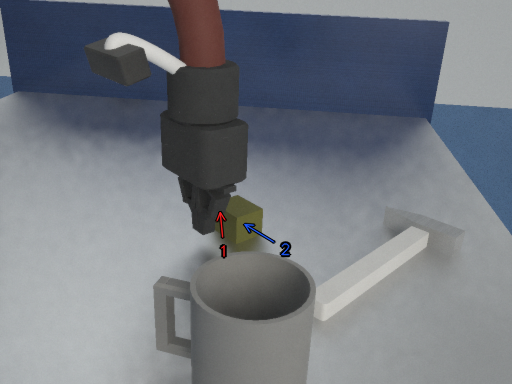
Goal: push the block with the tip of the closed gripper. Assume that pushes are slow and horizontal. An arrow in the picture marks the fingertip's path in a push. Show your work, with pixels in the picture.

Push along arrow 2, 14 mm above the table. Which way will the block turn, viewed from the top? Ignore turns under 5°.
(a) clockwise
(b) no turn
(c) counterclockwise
Center of mass: (236, 218)
Path: (273, 241) to (244, 224)
The line of the push goes through the center of mass.
That leaves almost no lever to turn it.
Answer: b
